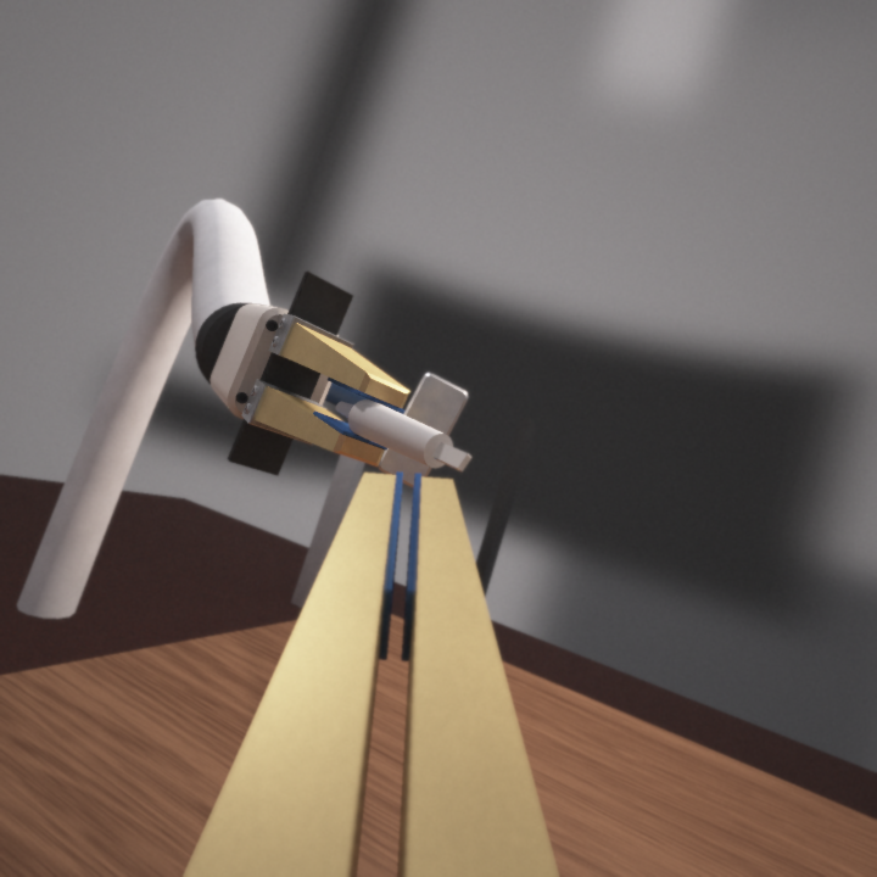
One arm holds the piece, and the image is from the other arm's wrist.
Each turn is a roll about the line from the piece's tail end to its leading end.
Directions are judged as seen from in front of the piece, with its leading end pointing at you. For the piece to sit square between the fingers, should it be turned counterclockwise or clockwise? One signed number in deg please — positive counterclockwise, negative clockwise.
16
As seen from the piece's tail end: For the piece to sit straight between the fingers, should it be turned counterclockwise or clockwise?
clockwise
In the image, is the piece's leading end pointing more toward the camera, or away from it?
toward
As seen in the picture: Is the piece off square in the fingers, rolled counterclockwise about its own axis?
no
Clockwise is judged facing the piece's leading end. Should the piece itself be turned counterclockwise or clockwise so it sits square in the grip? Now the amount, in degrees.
16 degrees counterclockwise
